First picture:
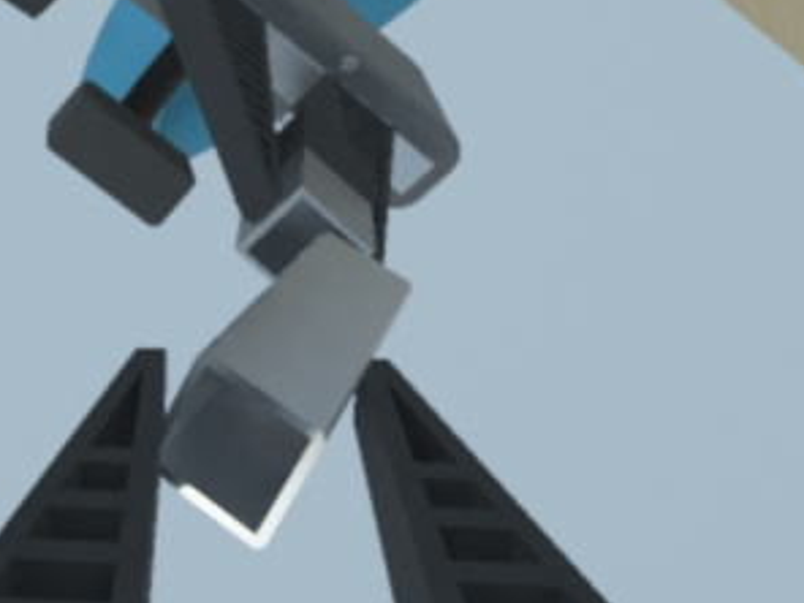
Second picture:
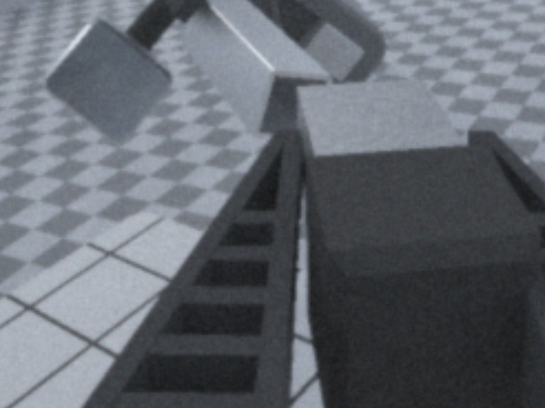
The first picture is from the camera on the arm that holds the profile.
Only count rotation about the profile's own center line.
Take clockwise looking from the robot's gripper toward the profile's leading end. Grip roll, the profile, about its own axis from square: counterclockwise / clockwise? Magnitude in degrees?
25.1° clockwise
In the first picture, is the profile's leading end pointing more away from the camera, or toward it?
away
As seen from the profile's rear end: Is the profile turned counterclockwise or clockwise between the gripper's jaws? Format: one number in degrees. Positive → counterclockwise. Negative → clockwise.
-25.1
